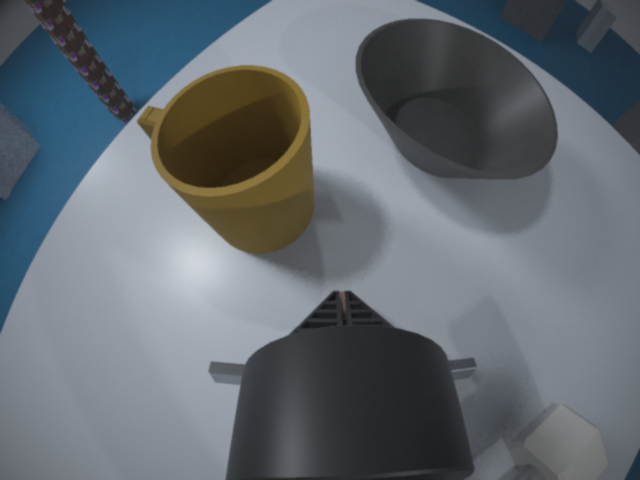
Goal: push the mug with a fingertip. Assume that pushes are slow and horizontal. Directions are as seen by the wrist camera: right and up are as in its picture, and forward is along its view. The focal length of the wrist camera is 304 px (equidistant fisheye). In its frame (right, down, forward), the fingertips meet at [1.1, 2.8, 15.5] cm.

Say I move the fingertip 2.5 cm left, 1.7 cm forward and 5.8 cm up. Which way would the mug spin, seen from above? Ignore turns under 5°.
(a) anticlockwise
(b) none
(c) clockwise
a

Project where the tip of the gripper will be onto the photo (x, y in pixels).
[296, 189]

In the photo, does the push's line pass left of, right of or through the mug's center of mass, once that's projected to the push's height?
Right of it
